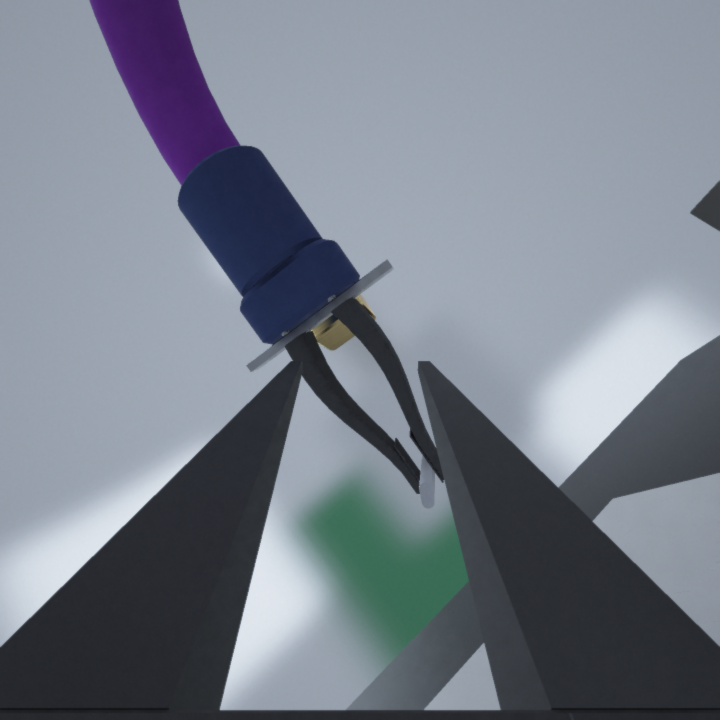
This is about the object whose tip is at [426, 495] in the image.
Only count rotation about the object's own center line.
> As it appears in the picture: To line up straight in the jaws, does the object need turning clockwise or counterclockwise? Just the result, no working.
counterclockwise

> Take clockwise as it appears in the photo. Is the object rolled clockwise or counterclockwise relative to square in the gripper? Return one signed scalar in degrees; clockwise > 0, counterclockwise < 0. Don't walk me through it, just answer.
24.4

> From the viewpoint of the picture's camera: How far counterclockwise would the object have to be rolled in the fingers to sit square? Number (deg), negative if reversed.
24.4

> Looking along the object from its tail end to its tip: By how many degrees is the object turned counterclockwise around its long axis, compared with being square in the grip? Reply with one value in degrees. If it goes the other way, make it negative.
24.4

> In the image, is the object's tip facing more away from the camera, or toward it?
toward
